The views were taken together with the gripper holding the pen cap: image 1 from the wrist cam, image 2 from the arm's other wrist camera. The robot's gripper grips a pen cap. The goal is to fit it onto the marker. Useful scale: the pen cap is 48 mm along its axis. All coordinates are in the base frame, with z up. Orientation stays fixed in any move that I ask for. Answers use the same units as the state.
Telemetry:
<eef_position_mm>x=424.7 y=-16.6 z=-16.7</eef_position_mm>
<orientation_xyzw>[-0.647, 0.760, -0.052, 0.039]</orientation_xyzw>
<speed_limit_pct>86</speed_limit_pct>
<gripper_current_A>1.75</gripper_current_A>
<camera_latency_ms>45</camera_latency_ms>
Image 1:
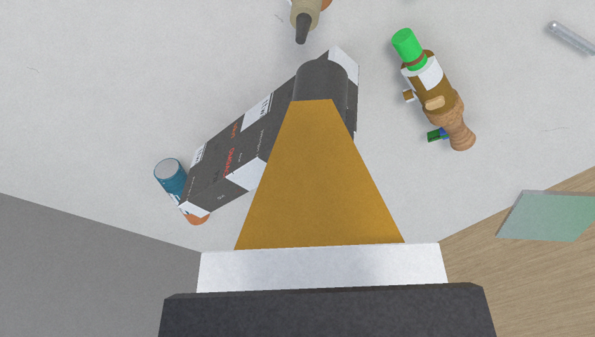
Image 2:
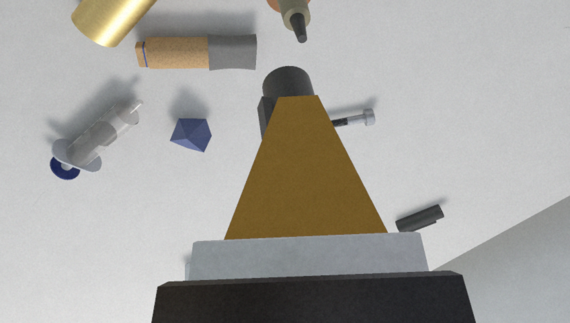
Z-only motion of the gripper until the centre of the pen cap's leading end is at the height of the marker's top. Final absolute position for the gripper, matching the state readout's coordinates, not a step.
x=424.7 y=-16.6 z=-35.2
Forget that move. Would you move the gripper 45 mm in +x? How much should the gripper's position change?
x=45.0 y=0.0 z=0.0
